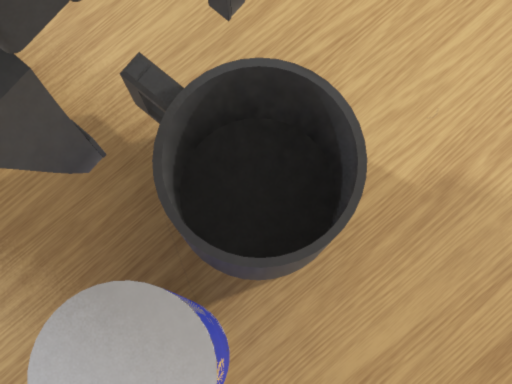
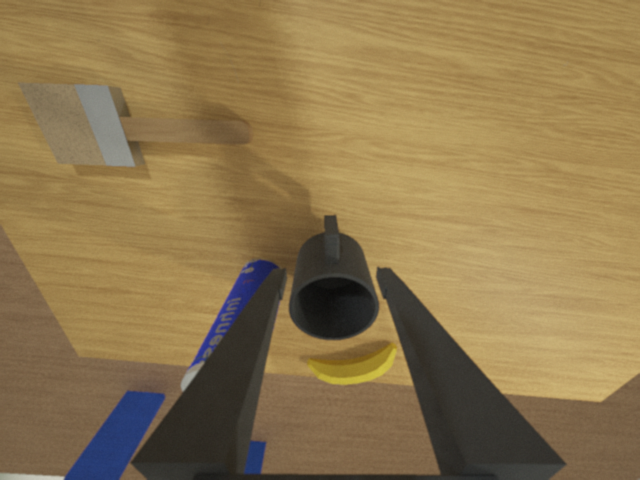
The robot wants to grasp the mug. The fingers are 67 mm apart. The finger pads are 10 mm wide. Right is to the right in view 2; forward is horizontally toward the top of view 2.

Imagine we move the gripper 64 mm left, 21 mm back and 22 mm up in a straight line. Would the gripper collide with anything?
No.
